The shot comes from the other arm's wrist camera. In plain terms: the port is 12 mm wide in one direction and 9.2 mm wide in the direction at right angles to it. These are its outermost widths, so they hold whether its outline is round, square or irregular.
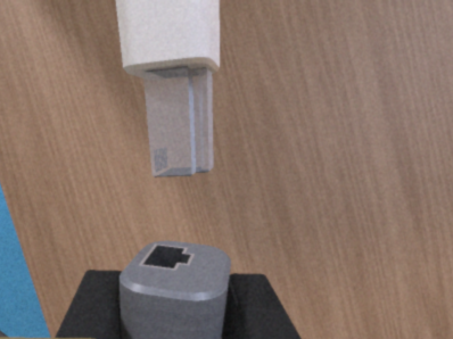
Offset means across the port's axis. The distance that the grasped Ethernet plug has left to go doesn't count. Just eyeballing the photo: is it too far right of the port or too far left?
It's too far right.
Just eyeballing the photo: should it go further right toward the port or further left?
It should go further left.
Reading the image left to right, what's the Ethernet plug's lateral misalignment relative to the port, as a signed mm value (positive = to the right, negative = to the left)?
+2 mm
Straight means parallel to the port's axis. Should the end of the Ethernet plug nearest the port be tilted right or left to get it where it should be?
left
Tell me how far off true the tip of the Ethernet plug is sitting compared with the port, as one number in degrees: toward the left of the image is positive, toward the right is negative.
-6°
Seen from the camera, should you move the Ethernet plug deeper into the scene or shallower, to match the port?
Deeper
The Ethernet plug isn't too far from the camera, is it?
No, it isn't.
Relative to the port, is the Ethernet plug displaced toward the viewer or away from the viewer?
Toward the viewer
